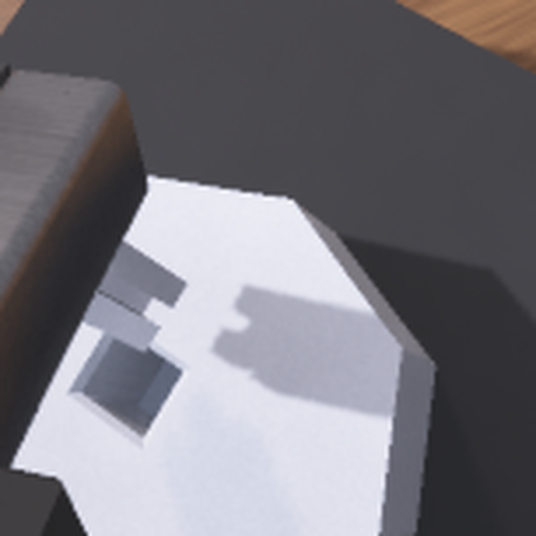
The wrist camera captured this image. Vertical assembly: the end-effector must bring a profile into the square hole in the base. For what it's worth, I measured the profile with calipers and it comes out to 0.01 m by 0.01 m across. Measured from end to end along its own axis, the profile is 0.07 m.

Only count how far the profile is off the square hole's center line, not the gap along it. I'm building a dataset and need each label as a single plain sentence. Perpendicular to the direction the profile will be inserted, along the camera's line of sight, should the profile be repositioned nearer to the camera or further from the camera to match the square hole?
It should be repositioned further from the camera.
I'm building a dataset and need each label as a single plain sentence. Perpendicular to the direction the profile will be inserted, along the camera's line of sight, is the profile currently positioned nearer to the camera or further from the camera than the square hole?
It is positioned nearer to the camera.
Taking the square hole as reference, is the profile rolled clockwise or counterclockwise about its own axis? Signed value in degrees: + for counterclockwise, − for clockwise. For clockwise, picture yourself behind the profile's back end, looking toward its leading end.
0.9
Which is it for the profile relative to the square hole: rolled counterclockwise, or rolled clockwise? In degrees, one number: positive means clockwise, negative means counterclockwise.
-0.9
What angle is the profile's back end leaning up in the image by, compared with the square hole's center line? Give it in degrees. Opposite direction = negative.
2.9
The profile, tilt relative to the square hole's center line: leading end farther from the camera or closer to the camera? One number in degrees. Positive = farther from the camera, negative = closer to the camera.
0.7
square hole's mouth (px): (128, 381)
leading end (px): (134, 295)
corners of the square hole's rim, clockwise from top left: (117, 325), (181, 370), (140, 437), (77, 391)
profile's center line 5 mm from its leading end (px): (118, 286)
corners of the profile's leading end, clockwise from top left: (124, 240), (188, 283), (145, 352), (81, 307)
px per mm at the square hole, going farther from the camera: 7.3
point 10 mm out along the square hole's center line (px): (95, 372)
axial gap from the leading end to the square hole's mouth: 11.7 mm
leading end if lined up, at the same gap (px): (89, 370)
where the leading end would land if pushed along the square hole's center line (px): (170, 311)
